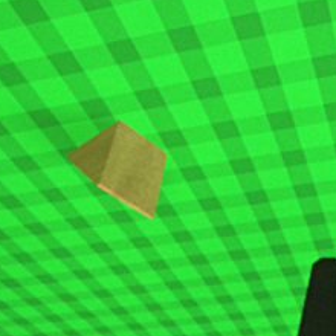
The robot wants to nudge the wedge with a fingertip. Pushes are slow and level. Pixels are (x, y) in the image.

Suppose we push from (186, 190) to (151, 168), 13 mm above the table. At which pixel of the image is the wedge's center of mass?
(119, 169)

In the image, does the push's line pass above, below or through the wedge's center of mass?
Above it

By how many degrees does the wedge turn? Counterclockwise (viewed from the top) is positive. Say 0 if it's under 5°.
26
